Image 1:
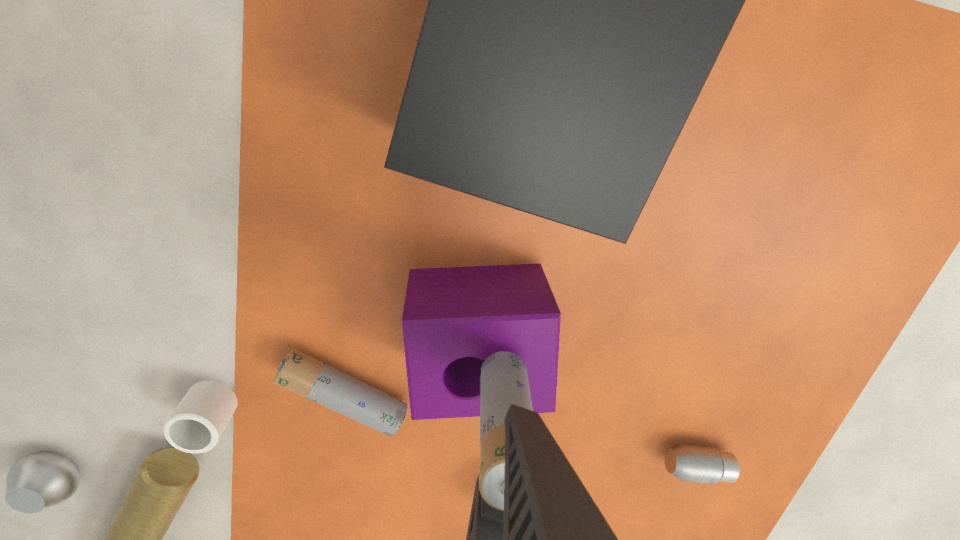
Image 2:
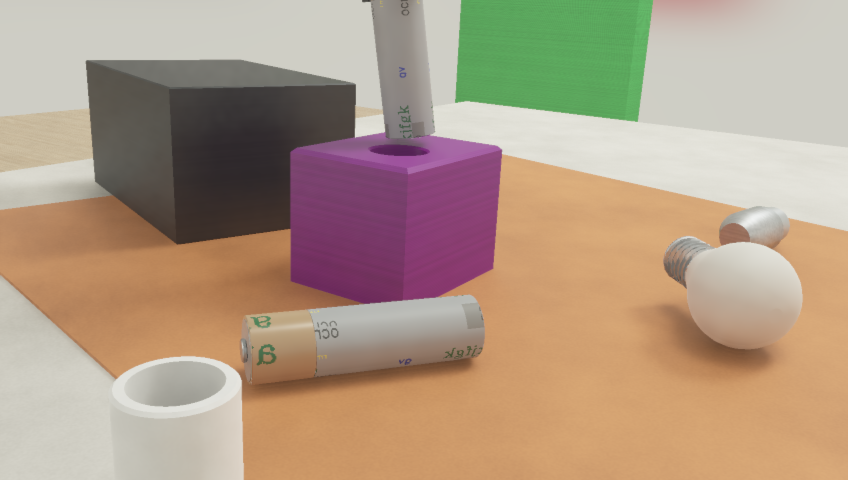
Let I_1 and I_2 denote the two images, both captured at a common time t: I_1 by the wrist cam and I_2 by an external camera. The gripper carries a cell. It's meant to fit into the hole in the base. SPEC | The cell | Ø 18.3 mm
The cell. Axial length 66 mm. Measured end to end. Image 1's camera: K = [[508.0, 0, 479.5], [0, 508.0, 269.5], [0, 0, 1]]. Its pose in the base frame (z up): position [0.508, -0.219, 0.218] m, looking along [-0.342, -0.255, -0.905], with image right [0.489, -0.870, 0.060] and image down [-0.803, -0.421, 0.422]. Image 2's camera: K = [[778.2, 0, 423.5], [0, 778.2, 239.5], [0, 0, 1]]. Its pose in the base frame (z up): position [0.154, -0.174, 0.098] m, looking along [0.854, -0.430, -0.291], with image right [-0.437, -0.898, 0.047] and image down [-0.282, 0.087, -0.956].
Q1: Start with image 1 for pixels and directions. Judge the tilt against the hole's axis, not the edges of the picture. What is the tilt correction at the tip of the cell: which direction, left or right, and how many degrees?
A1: Left, 3°
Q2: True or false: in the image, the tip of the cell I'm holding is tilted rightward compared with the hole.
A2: True
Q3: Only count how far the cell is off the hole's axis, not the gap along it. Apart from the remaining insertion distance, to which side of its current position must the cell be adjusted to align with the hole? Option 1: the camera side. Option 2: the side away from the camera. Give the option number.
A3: 2
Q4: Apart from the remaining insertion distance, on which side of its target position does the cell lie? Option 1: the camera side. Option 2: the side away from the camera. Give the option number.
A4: 1
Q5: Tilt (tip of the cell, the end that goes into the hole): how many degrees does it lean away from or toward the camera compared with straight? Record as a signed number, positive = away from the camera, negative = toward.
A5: 8°
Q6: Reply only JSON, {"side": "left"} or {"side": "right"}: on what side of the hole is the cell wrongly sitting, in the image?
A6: {"side": "right"}
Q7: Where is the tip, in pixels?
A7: (503, 371)
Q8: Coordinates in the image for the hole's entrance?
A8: (468, 378)
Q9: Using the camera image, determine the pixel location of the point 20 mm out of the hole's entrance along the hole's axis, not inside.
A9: (470, 411)
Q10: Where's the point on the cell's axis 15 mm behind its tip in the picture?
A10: (505, 391)
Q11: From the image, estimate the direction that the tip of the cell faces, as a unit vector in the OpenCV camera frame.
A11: [0.01, -0.30, 0.95]
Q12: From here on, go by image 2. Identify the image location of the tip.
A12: (410, 135)
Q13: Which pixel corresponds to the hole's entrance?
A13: (398, 150)
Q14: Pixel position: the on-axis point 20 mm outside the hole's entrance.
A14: (401, 92)
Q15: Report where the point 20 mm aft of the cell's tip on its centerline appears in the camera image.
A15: (404, 79)
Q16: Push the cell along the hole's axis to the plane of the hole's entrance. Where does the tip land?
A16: (410, 143)
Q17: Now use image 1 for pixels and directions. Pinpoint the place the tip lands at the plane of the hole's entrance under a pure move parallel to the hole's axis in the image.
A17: (502, 366)
